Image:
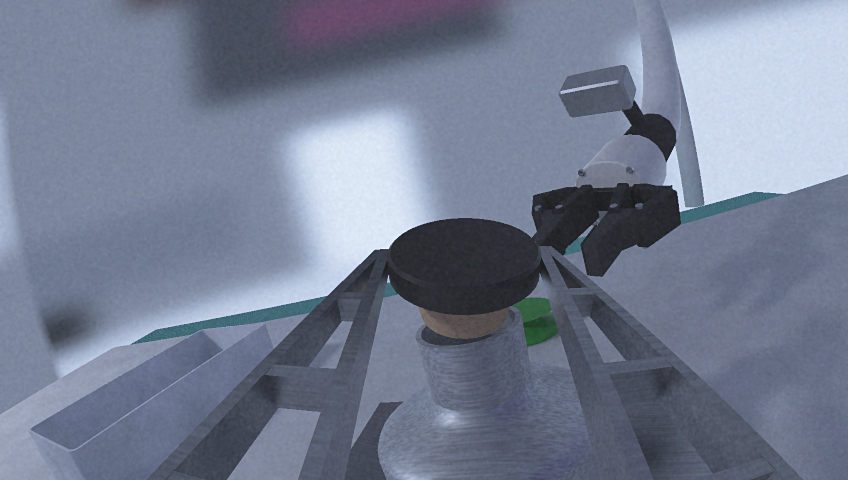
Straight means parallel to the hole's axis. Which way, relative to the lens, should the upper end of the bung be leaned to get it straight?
Away from the lens

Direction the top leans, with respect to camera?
Toward the camera.

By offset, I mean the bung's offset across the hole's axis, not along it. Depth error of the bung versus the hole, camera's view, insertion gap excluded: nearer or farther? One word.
nearer

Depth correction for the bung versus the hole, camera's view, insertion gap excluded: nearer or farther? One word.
farther

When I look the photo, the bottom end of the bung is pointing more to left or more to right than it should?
left

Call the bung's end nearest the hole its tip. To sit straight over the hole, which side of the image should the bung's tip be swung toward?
Right

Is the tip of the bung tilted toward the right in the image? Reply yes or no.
no
